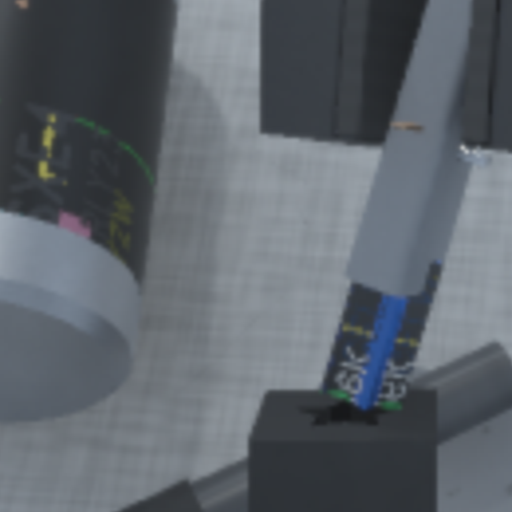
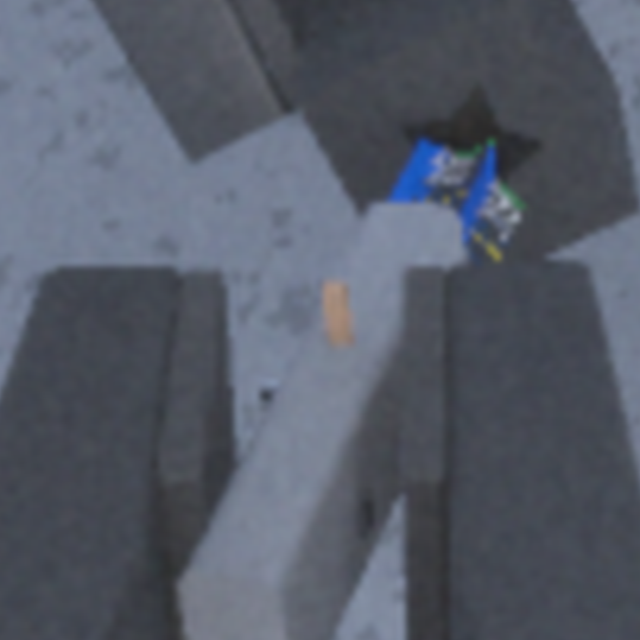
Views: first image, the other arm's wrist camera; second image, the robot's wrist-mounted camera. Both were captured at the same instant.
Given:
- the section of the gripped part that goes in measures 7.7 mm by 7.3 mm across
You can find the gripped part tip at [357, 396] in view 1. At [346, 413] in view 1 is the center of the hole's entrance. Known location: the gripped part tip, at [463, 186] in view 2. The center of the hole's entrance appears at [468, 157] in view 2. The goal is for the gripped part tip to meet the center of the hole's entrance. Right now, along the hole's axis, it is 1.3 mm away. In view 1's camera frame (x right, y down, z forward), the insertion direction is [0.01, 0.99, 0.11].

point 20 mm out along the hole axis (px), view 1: [343, 193]
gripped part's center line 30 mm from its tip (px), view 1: [451, 78]
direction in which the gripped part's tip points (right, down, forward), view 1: [-0.28, 0.95, 0.10]
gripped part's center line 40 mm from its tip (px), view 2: [270, 584]
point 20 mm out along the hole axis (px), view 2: [473, 290]
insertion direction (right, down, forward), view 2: [0.03, -0.19, 0.98]
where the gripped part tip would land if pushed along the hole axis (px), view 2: [463, 178]
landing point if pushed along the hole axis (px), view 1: [358, 409]

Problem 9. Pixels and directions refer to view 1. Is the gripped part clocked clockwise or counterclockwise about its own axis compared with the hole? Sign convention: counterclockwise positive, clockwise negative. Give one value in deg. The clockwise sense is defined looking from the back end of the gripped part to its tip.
-23

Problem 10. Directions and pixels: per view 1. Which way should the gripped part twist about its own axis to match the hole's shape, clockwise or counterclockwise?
counterclockwise

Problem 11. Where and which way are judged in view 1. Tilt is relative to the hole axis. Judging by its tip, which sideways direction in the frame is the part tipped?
Left

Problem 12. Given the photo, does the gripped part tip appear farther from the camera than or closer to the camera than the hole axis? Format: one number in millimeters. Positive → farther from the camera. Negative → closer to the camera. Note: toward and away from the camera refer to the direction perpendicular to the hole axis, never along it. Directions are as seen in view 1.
1.0

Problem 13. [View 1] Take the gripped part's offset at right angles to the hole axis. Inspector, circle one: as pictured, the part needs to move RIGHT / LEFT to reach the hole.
Left

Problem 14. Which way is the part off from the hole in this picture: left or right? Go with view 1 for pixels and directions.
right
